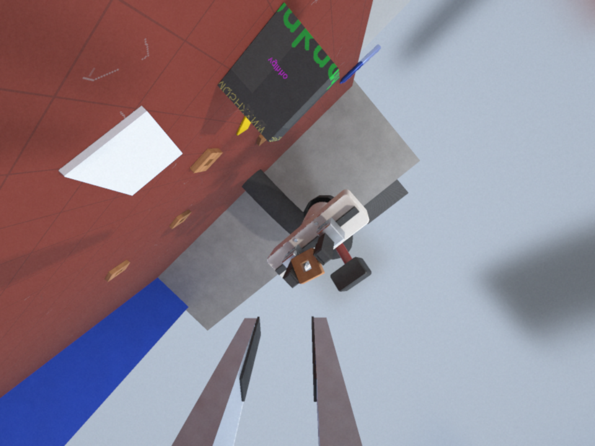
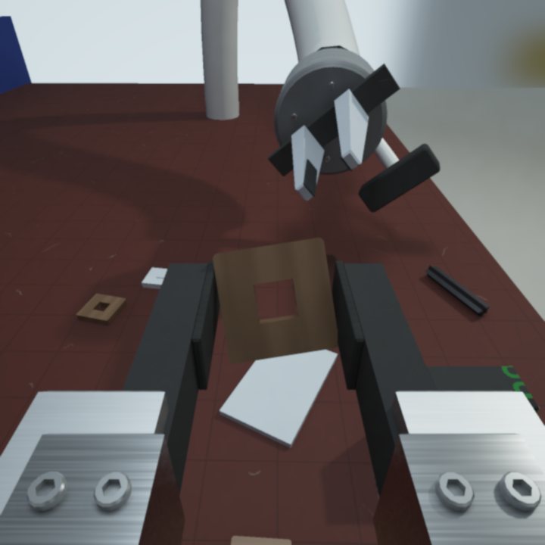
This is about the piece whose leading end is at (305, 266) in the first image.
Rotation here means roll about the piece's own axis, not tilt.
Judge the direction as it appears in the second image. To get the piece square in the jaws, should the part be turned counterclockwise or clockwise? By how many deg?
Clockwise, 9°

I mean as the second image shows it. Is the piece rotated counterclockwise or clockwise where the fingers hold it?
Counterclockwise

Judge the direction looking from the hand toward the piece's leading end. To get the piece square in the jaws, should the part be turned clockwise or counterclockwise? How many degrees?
Clockwise, 9°

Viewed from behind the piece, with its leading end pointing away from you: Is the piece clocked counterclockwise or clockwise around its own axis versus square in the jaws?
Counterclockwise
